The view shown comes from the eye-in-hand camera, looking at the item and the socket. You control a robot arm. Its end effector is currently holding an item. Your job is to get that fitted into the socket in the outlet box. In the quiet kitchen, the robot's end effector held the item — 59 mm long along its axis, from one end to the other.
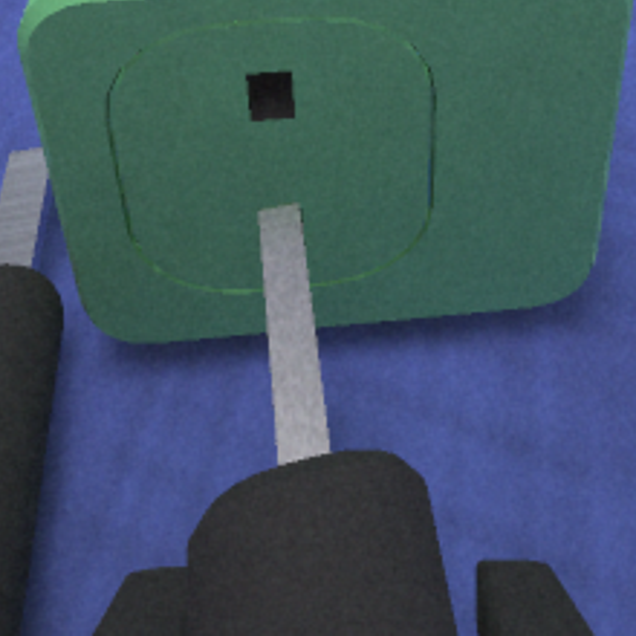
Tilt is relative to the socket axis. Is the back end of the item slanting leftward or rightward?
It slants rightward.

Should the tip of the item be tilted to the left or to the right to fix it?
The tip should be tilted to the right.

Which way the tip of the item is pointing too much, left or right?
It points too much to the left.

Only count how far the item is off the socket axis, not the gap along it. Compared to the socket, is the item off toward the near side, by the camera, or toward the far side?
Toward the far side, 7.6 mm.

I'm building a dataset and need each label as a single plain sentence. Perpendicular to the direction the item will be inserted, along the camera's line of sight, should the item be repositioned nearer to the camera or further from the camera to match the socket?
It should be repositioned nearer to the camera.

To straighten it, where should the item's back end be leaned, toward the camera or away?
It should be leaned toward the camera.

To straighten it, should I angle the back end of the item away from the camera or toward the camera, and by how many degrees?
Toward the camera, 2 degrees
